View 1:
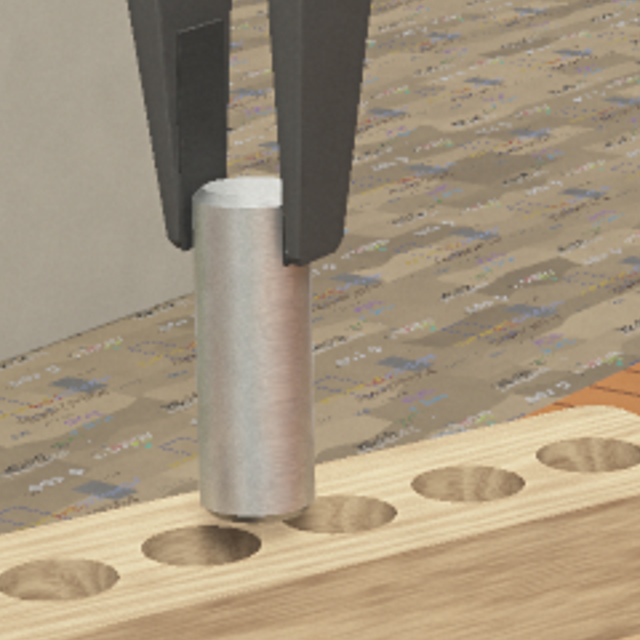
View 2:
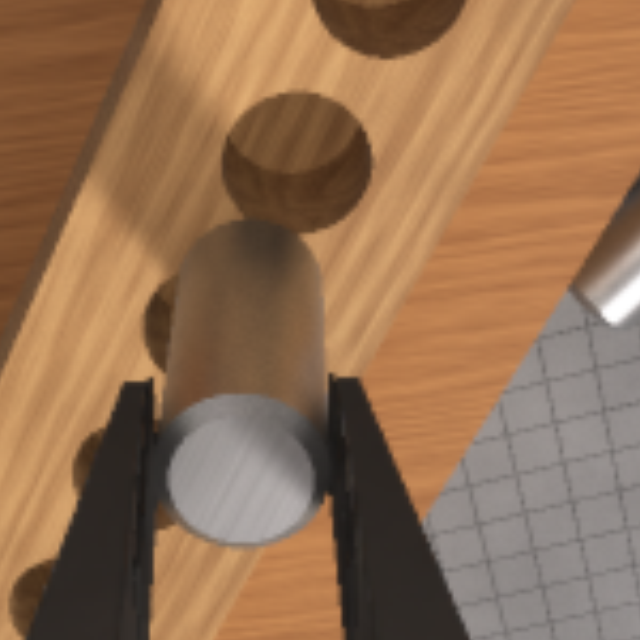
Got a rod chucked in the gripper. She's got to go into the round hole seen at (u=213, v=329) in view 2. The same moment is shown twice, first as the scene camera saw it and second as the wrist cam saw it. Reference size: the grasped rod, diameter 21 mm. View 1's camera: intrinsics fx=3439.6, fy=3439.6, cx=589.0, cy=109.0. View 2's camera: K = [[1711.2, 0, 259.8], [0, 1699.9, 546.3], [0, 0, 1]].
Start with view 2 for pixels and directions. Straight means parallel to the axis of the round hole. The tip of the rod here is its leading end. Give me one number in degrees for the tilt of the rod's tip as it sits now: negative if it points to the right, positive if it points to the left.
-2°

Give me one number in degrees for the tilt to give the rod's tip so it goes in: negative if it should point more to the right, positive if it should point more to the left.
+2°

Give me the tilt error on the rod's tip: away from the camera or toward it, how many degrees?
Away from the camera, 3°

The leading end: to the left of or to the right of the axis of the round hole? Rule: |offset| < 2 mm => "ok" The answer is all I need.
Right

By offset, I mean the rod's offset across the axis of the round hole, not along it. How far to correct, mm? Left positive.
5.5 mm

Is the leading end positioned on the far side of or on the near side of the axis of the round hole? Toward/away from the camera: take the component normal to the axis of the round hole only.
Near side

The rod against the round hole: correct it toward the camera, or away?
away

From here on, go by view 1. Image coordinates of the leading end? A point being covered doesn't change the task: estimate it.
[257, 510]

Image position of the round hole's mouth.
[201, 545]

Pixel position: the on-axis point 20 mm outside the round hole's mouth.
[198, 440]

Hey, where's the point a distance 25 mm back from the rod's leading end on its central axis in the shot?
[254, 376]

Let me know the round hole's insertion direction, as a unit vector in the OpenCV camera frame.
[0.00, 0.98, 0.22]

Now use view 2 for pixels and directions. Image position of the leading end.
[250, 282]

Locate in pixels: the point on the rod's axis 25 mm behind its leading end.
[247, 354]

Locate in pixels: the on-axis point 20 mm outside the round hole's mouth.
[213, 393]

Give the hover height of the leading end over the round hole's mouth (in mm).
4.6

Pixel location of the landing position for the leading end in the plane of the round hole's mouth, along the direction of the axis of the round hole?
[250, 268]

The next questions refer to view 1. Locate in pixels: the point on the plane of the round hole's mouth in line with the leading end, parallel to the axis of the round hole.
[258, 534]
